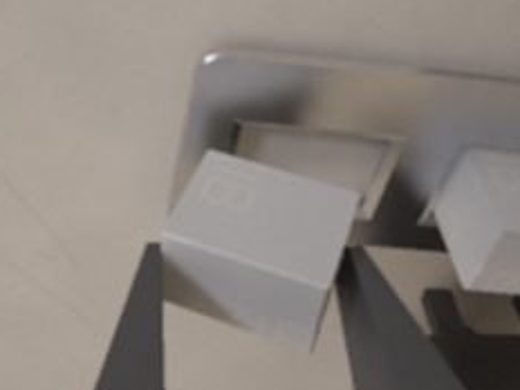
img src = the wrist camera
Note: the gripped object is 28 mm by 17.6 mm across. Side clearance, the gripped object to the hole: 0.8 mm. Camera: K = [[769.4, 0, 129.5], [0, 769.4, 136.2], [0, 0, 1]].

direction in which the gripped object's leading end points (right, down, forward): [0.41, -0.58, 0.70]
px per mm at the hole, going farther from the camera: 3.6
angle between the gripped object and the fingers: 23.3°
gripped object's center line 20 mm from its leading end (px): (243, 279)
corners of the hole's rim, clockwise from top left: (243, 129), (393, 144), (363, 212), (224, 199)
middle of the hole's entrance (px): (306, 172)
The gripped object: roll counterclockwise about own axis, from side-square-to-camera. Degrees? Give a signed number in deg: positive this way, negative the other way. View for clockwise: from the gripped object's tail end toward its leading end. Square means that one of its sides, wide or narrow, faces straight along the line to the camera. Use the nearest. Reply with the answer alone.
9.6
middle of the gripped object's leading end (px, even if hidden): (276, 203)
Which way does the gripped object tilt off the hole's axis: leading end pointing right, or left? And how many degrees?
right, 22.1°
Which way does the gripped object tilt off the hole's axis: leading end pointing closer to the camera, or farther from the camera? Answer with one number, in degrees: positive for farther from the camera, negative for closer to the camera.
7.5
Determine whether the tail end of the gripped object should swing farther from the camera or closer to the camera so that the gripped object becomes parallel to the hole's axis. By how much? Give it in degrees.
farther, 7.5°
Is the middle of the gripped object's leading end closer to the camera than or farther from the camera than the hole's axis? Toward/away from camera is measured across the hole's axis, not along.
closer
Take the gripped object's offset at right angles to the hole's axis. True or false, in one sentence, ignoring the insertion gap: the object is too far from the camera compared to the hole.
False, it is not too far from the camera.
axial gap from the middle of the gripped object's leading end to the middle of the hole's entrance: 11.3 mm
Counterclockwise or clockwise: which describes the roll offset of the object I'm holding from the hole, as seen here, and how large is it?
Counterclockwise, 6.2°.
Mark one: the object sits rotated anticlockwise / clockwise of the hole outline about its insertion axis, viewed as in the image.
anticlockwise
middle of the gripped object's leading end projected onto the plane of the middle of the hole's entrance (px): (269, 163)
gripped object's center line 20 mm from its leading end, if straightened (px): (291, 288)
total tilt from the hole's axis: 23.3°
